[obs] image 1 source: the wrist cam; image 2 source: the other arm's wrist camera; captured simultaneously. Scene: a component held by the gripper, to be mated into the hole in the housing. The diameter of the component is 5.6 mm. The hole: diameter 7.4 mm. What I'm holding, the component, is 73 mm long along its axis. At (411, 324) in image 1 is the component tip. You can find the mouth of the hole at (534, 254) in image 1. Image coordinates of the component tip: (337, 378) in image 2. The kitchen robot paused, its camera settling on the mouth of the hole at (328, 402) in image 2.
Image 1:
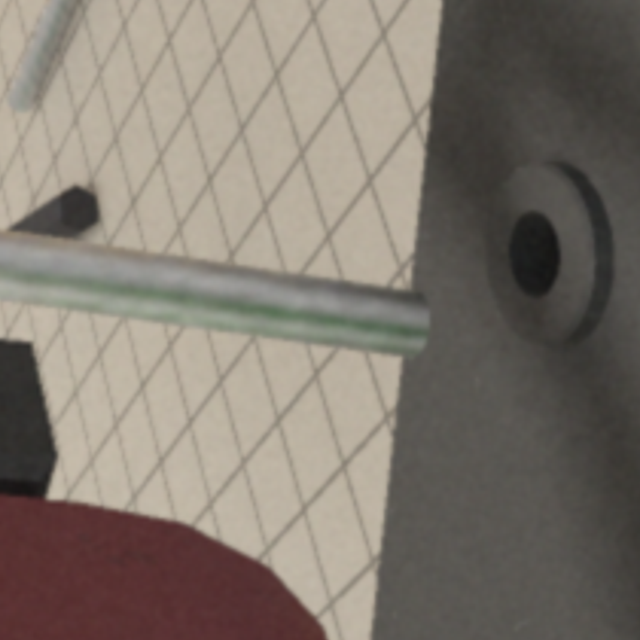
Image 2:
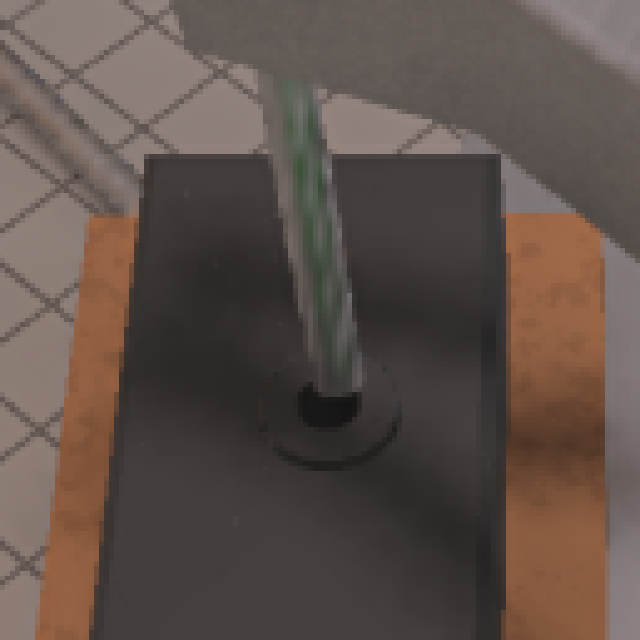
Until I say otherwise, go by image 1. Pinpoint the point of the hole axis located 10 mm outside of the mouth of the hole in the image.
(425, 253)
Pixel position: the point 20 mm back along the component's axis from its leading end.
(186, 291)
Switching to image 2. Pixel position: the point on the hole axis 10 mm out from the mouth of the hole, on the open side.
(319, 348)
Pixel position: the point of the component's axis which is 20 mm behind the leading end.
(314, 241)
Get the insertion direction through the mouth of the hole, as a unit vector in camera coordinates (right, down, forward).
[-0.07, 0.56, 0.82]
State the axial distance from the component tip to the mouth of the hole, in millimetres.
11.9
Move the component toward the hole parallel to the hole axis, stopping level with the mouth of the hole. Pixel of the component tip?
(348, 441)
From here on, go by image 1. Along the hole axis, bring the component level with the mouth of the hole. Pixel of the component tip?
(542, 323)
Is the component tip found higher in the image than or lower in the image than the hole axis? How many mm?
5.8 mm lower
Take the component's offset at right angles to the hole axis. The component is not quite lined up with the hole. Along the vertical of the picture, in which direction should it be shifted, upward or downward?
Upward
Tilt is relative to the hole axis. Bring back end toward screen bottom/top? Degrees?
Toward screen bottom, 8°
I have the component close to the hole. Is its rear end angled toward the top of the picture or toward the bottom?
Top
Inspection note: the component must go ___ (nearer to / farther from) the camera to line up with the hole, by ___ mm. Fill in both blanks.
Farther from, 0.8 mm
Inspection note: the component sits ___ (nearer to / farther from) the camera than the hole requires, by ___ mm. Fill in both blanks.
Nearer to, 0.8 mm
